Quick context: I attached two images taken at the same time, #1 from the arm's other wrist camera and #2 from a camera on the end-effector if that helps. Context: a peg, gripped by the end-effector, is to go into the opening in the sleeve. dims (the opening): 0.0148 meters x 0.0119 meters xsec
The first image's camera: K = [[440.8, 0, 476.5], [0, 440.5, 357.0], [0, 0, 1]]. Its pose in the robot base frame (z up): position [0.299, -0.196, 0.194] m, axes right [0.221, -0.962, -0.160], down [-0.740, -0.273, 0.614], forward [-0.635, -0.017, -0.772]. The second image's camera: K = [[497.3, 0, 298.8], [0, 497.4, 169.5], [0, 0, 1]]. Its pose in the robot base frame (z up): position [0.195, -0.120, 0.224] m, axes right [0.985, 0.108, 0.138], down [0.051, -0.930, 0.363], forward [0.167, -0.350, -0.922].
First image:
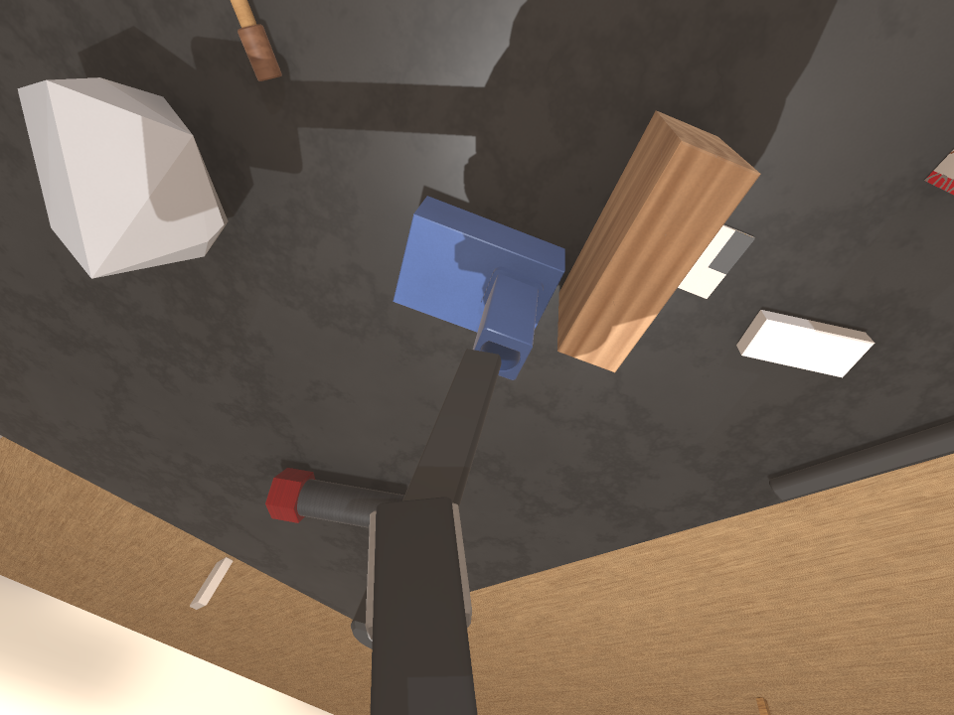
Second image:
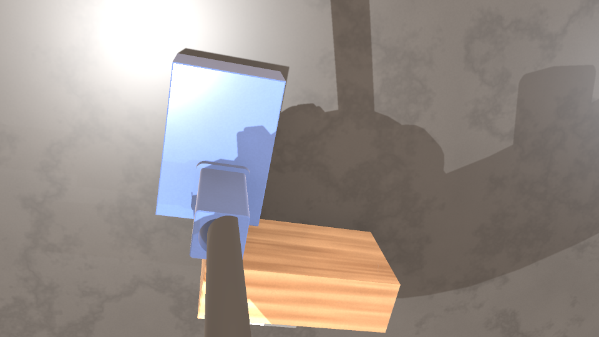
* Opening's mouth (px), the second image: [219, 237]
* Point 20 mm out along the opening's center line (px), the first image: [492, 392]
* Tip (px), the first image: [482, 358]
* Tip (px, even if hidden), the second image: [227, 233]
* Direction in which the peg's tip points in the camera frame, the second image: [-0.16, -0.30, 0.94]
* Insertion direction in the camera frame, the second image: [-0.14, -0.36, 0.92]
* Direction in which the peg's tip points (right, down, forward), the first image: [0.22, -0.58, 0.78]
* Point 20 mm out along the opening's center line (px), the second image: [218, 268]
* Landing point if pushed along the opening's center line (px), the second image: [227, 222]
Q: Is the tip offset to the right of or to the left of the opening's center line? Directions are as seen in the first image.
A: Left
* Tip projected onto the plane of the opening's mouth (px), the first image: [485, 346]
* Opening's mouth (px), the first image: [499, 355]
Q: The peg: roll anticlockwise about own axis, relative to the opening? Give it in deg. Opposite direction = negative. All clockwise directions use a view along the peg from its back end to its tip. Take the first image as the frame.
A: 15
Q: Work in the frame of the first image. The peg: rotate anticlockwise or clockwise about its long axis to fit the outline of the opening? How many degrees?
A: Clockwise, 15 degrees
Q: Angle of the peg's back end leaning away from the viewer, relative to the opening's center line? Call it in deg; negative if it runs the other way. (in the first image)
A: -1
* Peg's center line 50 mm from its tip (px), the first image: [443, 470]
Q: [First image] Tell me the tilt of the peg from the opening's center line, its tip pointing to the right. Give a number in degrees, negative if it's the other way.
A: 4
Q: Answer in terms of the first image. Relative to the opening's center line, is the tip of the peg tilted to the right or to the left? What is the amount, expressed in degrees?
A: Right, 4 degrees
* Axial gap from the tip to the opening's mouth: 7.5 mm
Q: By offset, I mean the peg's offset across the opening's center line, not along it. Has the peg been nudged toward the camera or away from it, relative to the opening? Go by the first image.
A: Toward it
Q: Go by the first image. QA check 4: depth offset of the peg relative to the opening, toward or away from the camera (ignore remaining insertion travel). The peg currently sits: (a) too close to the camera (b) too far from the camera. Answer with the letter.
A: a
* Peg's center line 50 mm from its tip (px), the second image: [233, 320]
